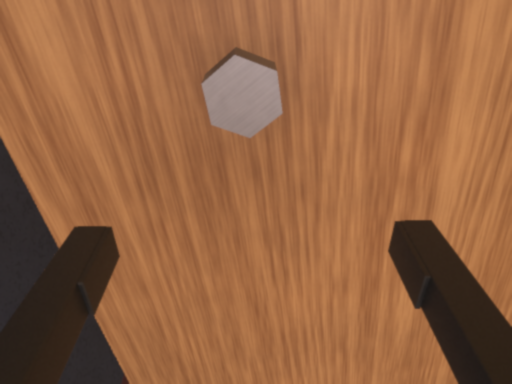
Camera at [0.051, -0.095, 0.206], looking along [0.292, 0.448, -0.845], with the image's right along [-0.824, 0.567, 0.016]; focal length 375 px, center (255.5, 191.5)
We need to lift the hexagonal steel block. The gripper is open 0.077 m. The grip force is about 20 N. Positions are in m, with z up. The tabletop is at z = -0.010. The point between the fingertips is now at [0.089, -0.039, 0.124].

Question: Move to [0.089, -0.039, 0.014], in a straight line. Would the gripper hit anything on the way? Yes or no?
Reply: No

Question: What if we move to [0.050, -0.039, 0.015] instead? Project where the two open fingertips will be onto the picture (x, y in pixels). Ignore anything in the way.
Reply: [238, 63] and [394, 61]

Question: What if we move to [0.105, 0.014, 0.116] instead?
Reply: [194, 334] and [399, 330]

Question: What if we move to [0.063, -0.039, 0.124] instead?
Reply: [185, 197] and [480, 192]

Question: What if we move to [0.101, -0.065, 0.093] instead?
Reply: [59, 145] and [294, 141]
